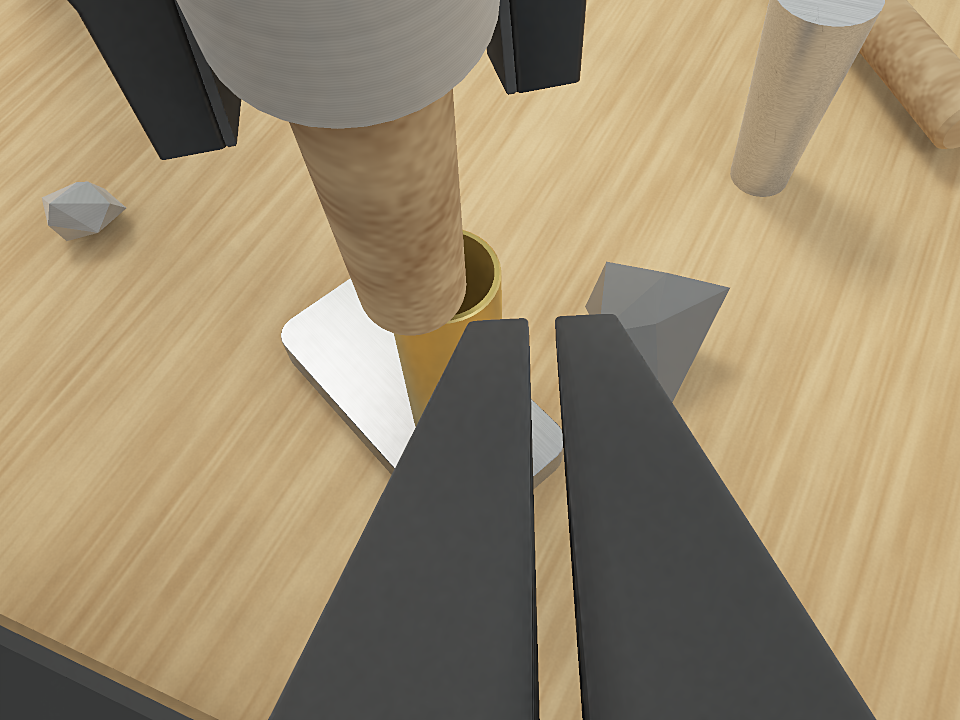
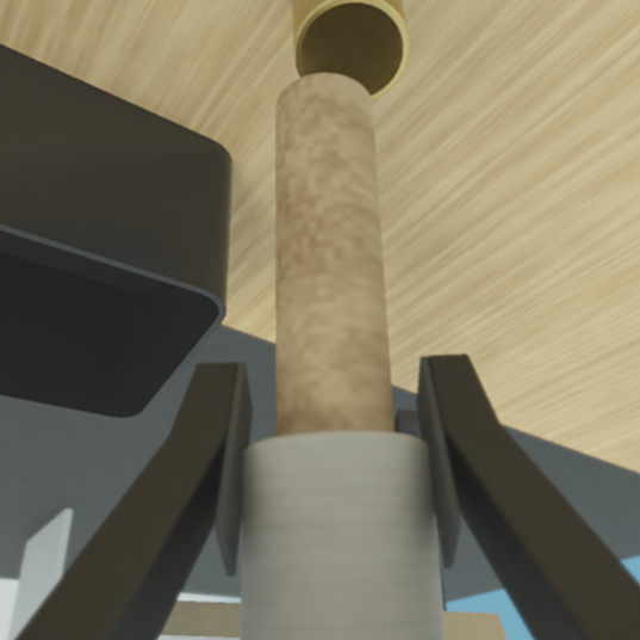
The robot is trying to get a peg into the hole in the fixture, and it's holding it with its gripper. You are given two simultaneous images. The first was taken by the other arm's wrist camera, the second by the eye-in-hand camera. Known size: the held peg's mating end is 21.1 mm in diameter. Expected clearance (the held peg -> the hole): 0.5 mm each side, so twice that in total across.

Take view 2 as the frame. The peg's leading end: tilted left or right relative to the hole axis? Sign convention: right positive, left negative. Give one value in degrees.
2
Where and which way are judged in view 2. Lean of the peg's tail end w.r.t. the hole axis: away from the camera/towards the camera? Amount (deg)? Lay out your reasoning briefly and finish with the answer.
If it were straight, the peg would be seen about 36° from end-on
It's seen about 48° from end-on
Its tail end leans 48 - 36 = 12° away from the camera, so its leading end points towards the camera
=> 12° away
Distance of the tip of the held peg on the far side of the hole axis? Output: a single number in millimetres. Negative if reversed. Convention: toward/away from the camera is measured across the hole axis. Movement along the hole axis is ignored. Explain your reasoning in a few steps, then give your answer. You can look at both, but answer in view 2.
View 2: leading end at [323, 103], hole at [352, 55]
View 1: leading end at [412, 288], hole at [441, 272]
Let g be the gap along the axis, d the offset away from view 2's camera, and s the offset to the right in view 2
s ≈ -7.0 mm
In view 2 it looks 8.5 mm out along the axis: 0.54 g + 0.84 d + 0.04 s = 8.5
In view 1 it looks -2.5 mm out along the axis: 0.6 g - 0.79 d + 0.12 s = -2.5
Solving: g = 6.0 mm, d = 6.6 mm
=> 6.6
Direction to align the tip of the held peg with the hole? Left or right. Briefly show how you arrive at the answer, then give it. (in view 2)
Leading end at [323, 103], hole at [352, 55]
Gap along the axis ≈ 6.0 mm
Pushed straight in, it lands at [322, 86]
Its miss has a component of 32.2 px left
Scale that way ≈ 4.6 px/mm
Offset = 32.2 / 4.6 = 7.0 mm
=> Right
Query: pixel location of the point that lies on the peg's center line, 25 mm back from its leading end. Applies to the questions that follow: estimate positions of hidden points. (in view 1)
[399, 228]
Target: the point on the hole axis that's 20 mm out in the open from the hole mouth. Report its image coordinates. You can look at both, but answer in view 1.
[433, 208]
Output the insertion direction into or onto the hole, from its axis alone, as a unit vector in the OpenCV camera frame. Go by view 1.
[0.03, 0.51, 0.86]
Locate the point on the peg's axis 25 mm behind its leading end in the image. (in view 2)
[327, 201]
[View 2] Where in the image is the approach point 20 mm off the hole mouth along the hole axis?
[359, 115]
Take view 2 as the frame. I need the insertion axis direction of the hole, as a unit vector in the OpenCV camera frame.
[-0.05, -0.85, 0.52]
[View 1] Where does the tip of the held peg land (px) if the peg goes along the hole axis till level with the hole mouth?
[415, 306]
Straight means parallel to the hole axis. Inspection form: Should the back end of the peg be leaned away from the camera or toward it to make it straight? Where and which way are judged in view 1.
The back end should be leaned 12° away from the camera.
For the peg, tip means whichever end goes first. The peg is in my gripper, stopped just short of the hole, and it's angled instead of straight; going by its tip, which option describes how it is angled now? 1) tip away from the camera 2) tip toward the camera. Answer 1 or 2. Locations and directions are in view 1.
1
